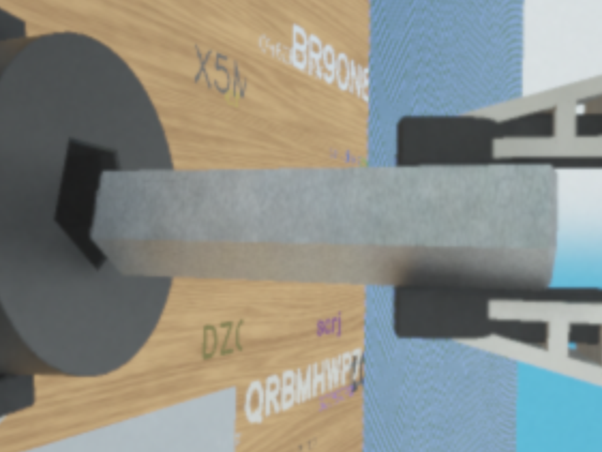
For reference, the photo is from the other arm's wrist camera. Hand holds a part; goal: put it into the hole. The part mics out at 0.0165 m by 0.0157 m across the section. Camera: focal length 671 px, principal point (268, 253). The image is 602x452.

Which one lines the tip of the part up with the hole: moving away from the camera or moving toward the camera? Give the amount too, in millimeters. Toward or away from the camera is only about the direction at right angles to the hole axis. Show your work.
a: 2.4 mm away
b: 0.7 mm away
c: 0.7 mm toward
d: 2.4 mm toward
Tip at (116, 218), hole at (95, 200)
Gap along the axis ≈ 1.9 mm
Pushed straight in, it lands at (106, 219)
Its miss has a component of 8.7 px away from the camera
Scale that way ≈ 3.69 px/mm
Offset = 8.7 / 3.69 = 2.4 mm
Answer: d

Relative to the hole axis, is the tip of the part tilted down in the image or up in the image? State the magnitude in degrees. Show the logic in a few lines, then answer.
Tip at (116, 218)
50 mm back along its center line: (449, 222)
If it were straight, that would be at (449, 201)
The difference has a component of 20.6 px down in the image
At about 7.67 px/mm, that's 20.6 / 7.67 = 2.7 mm
Its rear end leans asin(2.7 / 50) = 3° that way, so its tip points up in the image
Answer: Up, 3 degrees

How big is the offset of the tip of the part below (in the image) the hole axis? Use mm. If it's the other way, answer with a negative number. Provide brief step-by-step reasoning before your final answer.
Tip at (116, 218), hole at (95, 200)
Gap along the axis ≈ 1.9 mm
Pushed straight in, it lands at (106, 219)
Its miss has a component of 19.0 px down in the image
Scale that way ≈ 6.51 px/mm
Offset = 19.0 / 6.51 = 2.9 mm
Answer: 2.9

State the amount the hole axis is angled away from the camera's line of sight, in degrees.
56 degrees

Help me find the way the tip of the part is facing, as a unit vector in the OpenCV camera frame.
[-0.95, -0.03, 0.32]

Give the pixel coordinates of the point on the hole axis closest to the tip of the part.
(106, 200)
